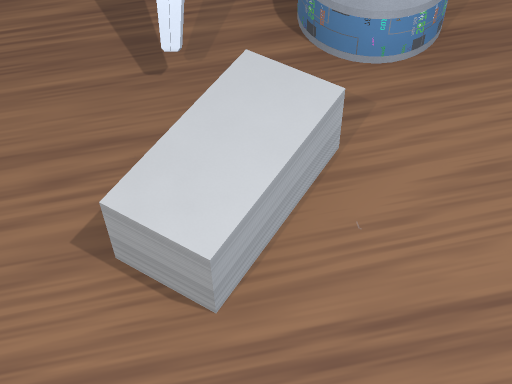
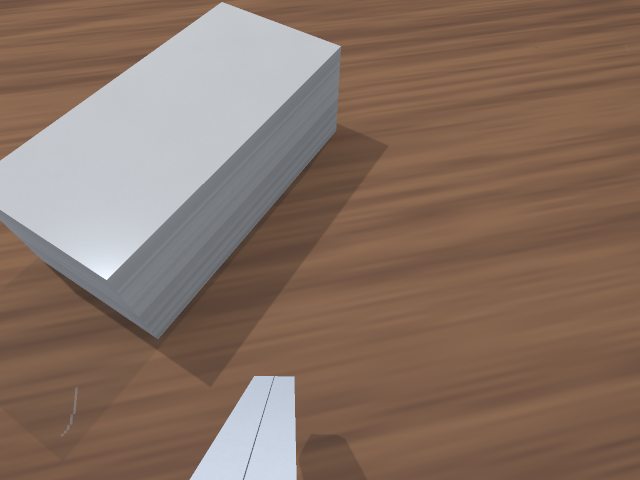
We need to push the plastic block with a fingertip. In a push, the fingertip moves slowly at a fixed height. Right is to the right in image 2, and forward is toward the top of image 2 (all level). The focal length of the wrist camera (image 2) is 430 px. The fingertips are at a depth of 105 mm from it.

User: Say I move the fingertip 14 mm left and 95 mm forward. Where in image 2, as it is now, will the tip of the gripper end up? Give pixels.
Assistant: (252, 121)

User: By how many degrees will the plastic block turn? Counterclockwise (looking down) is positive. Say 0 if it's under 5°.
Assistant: 20
